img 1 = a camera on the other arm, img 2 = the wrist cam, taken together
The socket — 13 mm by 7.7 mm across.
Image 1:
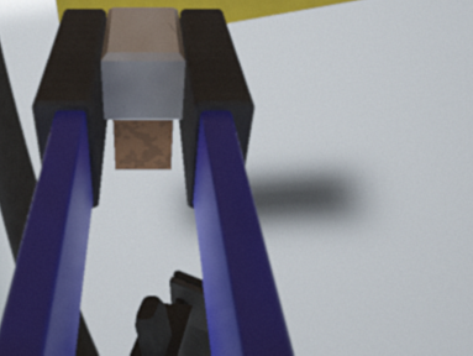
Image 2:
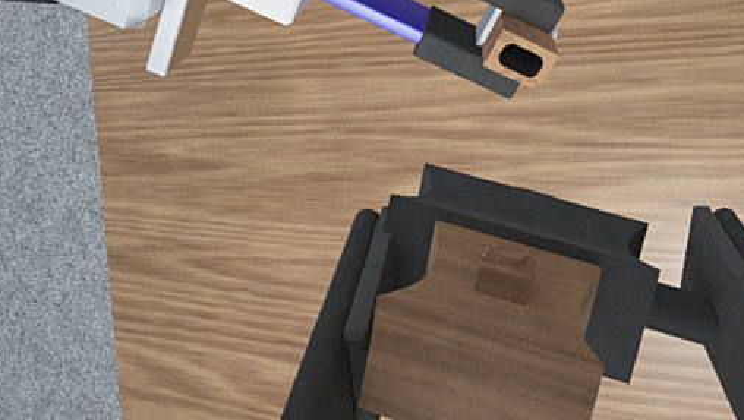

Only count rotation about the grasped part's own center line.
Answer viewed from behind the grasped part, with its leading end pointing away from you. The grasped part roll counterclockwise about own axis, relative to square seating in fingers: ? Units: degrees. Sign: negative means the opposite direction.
-12
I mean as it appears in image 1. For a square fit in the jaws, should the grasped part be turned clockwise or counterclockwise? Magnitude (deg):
Clockwise, 12 degrees
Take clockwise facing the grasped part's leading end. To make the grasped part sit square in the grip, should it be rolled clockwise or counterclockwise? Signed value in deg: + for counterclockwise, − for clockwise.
-12
